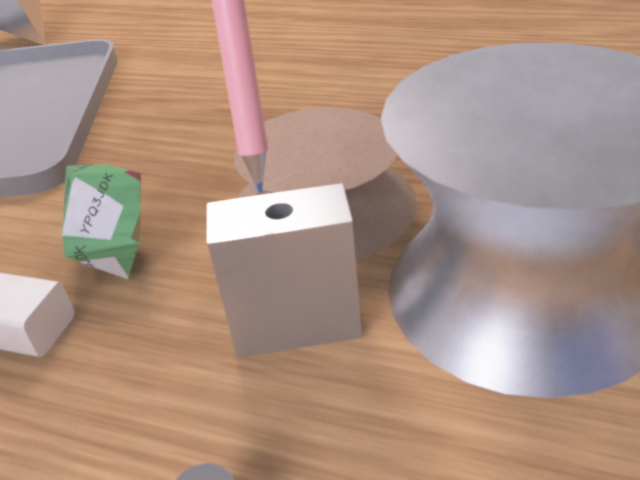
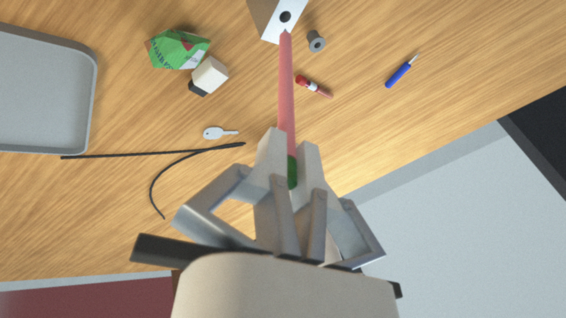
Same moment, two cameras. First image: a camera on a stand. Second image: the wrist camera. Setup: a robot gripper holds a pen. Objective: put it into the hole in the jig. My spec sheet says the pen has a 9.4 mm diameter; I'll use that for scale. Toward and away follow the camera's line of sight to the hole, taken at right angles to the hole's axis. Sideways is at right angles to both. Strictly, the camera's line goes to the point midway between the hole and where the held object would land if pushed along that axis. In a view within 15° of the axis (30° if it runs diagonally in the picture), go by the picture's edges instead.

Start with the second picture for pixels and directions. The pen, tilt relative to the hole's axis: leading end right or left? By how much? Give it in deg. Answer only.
right, 11 degrees
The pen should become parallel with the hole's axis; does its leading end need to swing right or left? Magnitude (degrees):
left, 11 degrees
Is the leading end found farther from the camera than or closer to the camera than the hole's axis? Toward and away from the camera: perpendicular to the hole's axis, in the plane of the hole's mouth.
farther
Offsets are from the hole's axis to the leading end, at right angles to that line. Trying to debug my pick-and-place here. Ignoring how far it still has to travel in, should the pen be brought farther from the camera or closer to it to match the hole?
Closer
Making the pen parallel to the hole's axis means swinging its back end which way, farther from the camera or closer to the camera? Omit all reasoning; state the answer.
farther
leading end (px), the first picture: (260, 192)
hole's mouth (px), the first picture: (279, 211)
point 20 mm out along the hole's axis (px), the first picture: (270, 158)
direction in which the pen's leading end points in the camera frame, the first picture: [0.13, 0.93, 0.34]
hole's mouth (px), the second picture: (285, 16)
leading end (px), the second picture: (285, 28)
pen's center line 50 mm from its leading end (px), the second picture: (285, 65)
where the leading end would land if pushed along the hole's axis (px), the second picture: (282, 22)
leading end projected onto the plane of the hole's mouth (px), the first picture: (264, 213)
